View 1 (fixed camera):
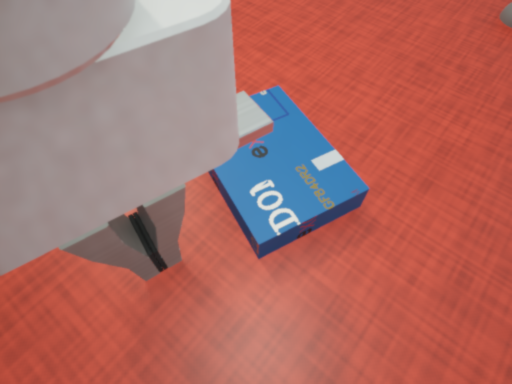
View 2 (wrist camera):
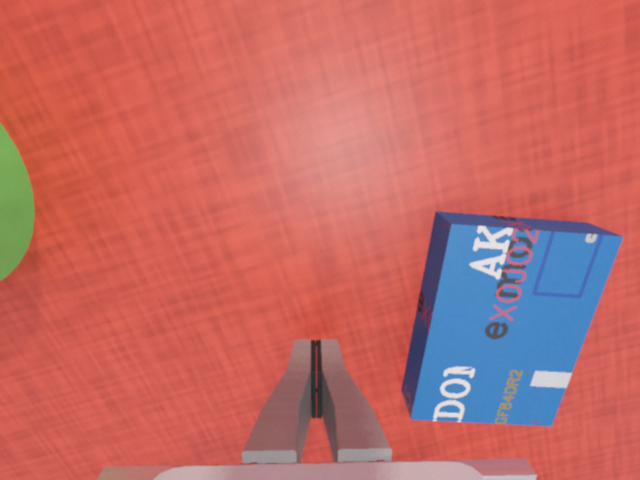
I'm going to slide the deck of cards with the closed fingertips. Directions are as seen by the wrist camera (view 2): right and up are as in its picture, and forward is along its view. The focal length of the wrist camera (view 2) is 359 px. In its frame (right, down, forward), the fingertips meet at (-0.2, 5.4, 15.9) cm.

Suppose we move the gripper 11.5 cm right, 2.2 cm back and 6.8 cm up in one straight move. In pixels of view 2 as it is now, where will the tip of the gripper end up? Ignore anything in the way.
(616, 201)

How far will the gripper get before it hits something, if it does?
About 4.2 cm
